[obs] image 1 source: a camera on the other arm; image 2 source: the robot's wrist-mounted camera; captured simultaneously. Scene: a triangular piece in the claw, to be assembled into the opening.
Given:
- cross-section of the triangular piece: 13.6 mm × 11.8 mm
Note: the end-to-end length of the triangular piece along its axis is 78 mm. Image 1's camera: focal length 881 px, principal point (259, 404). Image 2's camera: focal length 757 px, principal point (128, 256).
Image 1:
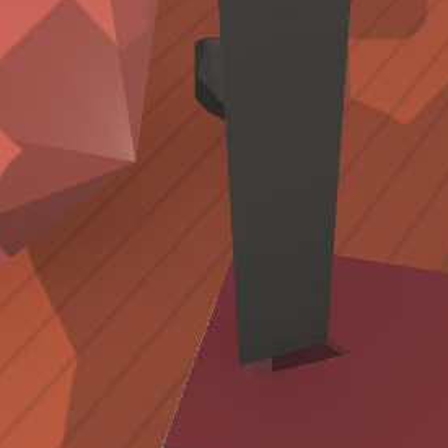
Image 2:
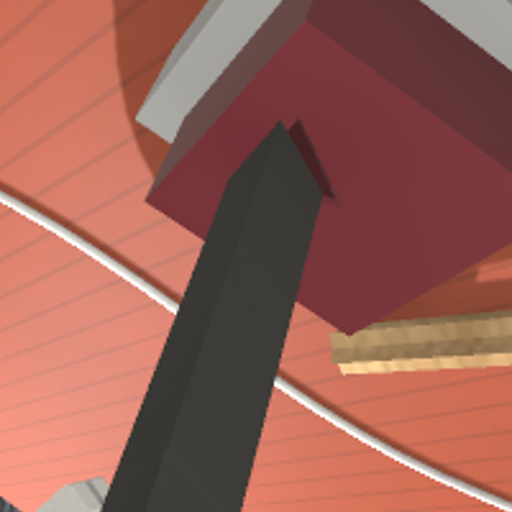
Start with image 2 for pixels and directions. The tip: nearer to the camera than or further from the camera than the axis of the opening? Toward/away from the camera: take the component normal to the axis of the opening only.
Nearer
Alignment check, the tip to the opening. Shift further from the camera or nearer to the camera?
Further
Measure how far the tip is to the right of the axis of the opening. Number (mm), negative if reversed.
-1.8
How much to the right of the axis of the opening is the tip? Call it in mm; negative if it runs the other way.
-1.8
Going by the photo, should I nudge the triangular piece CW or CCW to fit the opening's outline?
Nudge it 3° CW.
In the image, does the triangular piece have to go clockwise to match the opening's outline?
Yes.
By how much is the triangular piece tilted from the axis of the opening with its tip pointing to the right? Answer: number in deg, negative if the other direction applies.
0
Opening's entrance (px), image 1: (287, 342)
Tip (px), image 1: (274, 334)
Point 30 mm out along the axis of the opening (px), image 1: (289, 182)
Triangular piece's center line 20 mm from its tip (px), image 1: (273, 232)
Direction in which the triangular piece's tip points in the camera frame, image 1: [0.02, 0.59, 0.81]
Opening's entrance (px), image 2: (288, 169)
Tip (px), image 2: (276, 165)
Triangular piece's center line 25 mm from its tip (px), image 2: (233, 298)
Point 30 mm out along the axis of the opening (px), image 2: (237, 333)
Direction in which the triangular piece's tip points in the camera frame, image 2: [0.33, -0.70, 0.63]
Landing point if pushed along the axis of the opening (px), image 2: (278, 160)
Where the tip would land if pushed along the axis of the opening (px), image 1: (274, 339)
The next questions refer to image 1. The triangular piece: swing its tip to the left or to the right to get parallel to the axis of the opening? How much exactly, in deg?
0°
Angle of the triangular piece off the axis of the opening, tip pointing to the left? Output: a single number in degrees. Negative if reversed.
0
